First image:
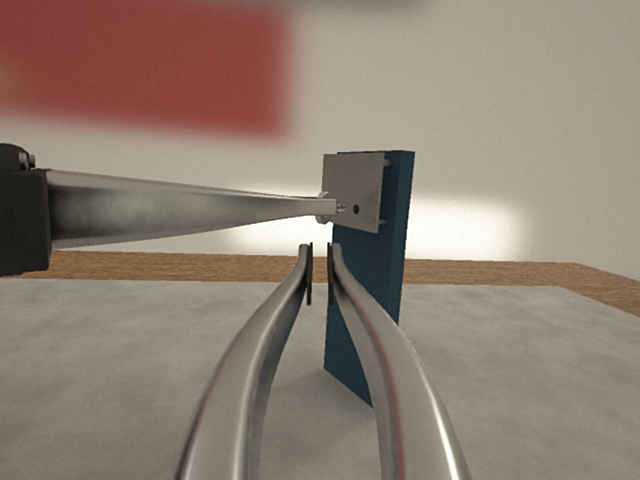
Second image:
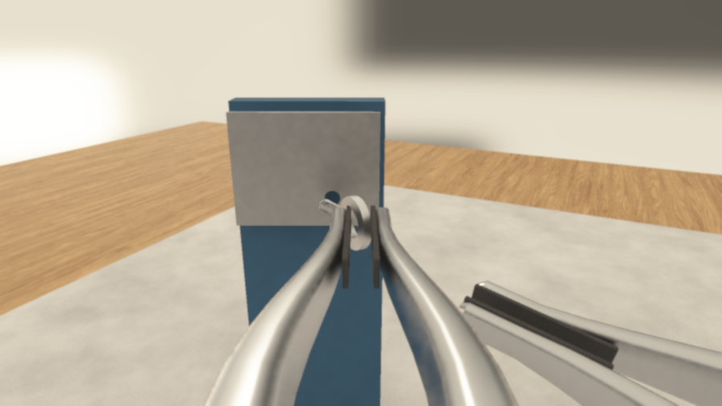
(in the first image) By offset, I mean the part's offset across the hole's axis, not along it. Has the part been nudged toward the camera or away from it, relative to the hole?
Away from it
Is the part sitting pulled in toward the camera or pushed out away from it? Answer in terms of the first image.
Pushed out away from the camera, 2 mm.
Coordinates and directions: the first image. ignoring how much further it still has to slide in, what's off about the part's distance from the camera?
it's too far
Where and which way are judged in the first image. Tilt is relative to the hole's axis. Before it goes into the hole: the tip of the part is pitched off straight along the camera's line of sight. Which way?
Away from the lens
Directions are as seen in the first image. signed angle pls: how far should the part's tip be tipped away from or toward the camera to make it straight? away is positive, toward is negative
-29°
